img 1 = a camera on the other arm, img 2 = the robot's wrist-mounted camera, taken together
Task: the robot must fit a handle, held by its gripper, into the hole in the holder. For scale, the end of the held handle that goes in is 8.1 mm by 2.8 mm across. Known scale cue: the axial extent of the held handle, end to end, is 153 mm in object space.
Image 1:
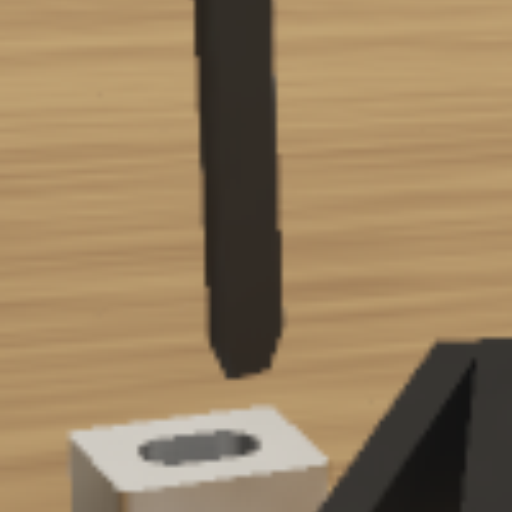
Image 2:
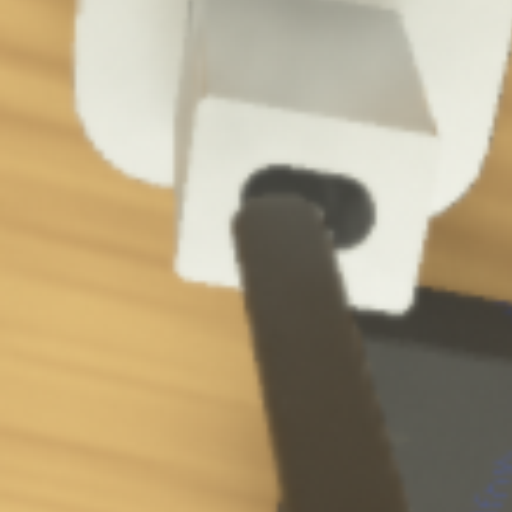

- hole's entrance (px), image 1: (199, 447)
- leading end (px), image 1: (247, 372)
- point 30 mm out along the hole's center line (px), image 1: (199, 157)
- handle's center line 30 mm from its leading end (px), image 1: (236, 76)
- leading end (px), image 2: (273, 205)
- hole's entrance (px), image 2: (307, 208)
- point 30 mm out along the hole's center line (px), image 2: (329, 350)
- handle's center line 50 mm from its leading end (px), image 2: (341, 488)
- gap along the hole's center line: 9 mm
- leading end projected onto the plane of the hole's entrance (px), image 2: (269, 169)
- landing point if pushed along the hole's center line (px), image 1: (247, 453)
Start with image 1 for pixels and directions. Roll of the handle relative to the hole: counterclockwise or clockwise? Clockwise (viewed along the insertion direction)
counterclockwise
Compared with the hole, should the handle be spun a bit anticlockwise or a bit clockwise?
clockwise
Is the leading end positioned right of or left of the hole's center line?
right
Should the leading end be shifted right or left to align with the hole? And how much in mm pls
left, 5 mm
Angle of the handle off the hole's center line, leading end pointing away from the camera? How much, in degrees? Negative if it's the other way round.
+1
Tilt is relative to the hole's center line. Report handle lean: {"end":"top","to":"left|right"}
{"end":"top","to":"left"}
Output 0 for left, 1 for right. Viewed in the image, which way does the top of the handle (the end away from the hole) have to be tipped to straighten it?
1
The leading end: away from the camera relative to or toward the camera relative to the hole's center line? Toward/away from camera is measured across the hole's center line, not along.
toward
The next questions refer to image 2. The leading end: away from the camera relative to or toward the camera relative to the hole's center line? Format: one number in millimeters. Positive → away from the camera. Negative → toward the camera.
-4
